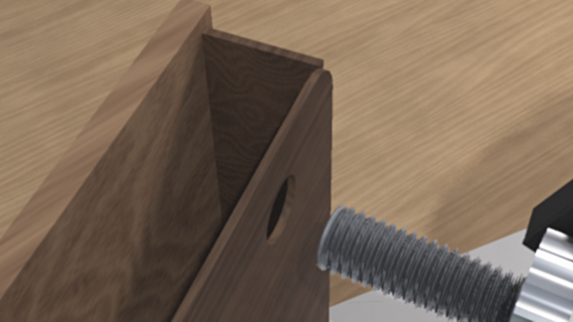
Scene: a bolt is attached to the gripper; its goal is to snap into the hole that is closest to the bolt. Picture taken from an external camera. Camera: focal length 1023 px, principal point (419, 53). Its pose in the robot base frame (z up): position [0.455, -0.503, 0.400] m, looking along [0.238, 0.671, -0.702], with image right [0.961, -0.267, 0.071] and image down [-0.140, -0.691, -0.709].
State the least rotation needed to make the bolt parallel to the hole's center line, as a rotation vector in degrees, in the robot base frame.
[0, -1, 5]
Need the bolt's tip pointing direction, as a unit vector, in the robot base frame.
[-0.79, 0.62, 0.01]
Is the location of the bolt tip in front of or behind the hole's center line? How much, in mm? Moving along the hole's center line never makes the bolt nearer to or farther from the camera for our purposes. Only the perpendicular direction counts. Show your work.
Tip at (329, 234), hole at (281, 209)
Gap along the axis ≈ 14.7 mm
Pushed straight in, it lands at (282, 220)
Its miss has a component of 3.9 px away from the viewer
Scale that way ≈ 0.88 px/mm
Offset = 3.9 / 0.88 = 4.4 mm
So: Behind, 4.4 mm
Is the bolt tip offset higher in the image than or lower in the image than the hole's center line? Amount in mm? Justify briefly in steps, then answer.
Tip at (329, 234), hole at (281, 209)
Gap along the axis ≈ 14.7 mm
Pushed straight in, it lands at (282, 220)
Its miss has a component of 9.8 px toward the bottom of the picture
Scale that way ≈ 3.56 px/mm
Offset = 9.8 / 3.56 = 2.8 mm
So: Lower, 2.8 mm
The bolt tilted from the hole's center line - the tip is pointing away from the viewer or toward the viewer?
Away
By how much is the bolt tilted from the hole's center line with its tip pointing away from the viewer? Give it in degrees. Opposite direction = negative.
2
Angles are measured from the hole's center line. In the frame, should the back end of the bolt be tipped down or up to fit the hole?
up
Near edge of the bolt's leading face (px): (322, 232)
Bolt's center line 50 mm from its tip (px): (494, 301)
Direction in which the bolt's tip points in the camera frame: [-0.92, -0.33, 0.22]
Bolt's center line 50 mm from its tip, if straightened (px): (498, 287)
